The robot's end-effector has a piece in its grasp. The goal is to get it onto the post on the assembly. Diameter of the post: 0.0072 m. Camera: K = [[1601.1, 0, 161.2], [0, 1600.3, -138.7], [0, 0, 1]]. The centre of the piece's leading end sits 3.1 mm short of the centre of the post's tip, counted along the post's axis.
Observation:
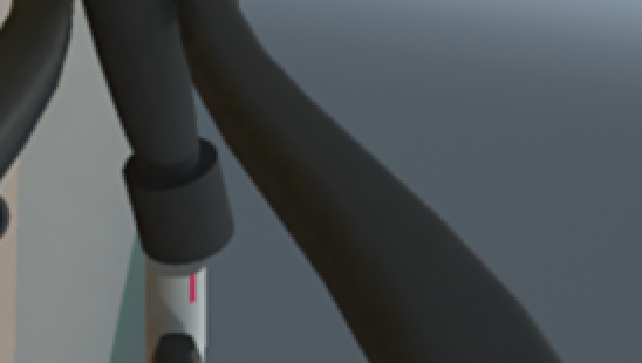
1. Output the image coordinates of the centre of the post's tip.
(175, 262)
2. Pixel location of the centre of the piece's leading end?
(188, 236)
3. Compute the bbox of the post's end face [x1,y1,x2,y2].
[145, 247, 205, 277]
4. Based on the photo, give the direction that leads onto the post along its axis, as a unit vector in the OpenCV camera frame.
[0.00, 0.97, 0.26]
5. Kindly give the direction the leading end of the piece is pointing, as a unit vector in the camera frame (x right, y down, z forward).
[0.21, 0.91, 0.36]
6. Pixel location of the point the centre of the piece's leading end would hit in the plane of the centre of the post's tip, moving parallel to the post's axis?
(188, 260)
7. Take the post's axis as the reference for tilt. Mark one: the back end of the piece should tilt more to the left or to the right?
right
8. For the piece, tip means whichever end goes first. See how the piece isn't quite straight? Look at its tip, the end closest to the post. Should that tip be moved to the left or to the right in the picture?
Left
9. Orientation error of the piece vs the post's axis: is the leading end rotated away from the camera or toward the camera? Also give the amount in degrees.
Away, 7°
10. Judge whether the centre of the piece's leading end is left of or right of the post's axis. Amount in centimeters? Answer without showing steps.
Right, 0.15 cm
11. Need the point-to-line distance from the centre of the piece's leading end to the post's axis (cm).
0.16 cm
